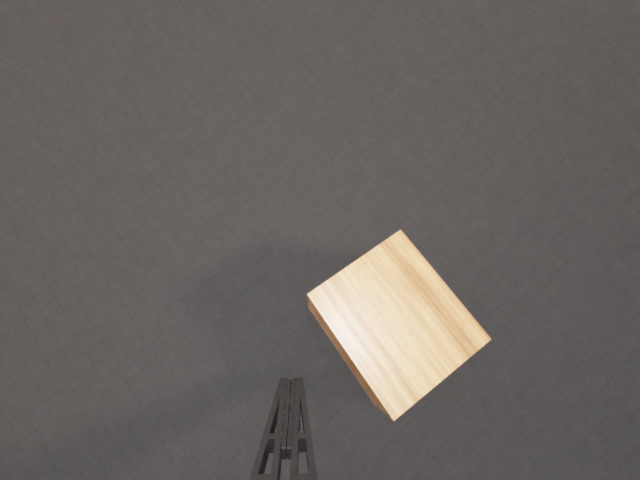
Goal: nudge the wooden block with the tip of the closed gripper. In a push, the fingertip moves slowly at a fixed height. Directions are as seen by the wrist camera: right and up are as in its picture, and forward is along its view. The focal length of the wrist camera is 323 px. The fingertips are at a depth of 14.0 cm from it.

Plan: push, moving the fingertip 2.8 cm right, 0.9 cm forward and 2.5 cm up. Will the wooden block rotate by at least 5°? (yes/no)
yes

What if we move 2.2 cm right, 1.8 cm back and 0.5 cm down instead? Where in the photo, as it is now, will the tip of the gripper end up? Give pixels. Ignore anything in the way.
[345, 416]

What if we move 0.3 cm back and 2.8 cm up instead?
[291, 320]

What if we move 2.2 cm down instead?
[291, 434]

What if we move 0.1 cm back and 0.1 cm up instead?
[291, 382]
